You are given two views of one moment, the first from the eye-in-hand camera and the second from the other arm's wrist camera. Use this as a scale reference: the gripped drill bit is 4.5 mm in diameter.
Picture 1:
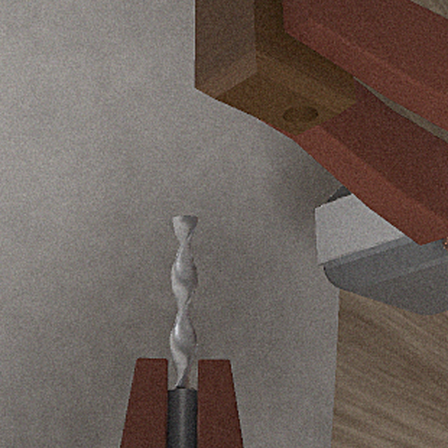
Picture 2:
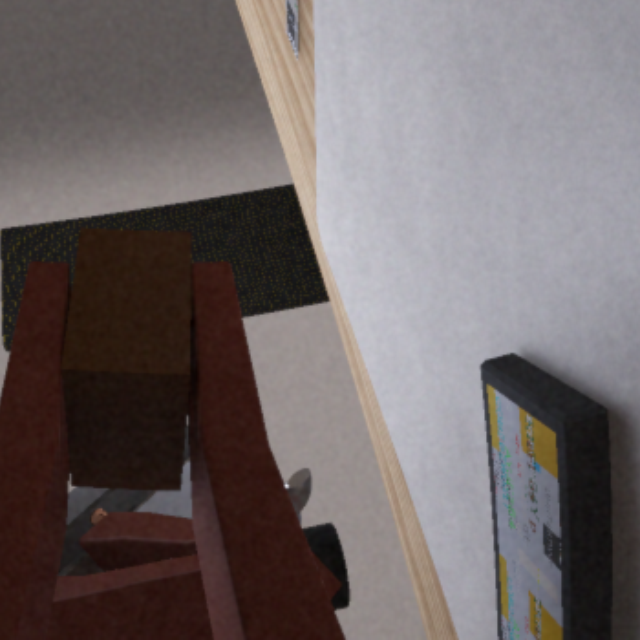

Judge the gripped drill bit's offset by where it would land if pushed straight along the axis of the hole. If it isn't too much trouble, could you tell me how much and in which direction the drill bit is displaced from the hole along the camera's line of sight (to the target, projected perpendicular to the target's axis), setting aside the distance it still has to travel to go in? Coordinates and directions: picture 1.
15.4 mm away from the camera

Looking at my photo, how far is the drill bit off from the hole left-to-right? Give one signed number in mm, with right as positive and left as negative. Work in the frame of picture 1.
-19.3 mm

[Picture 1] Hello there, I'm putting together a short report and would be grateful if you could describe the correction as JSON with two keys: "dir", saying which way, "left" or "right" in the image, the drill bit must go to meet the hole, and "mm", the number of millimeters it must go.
{"dir": "right", "mm": 19.3}

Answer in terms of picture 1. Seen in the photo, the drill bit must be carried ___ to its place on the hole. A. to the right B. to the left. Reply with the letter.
A
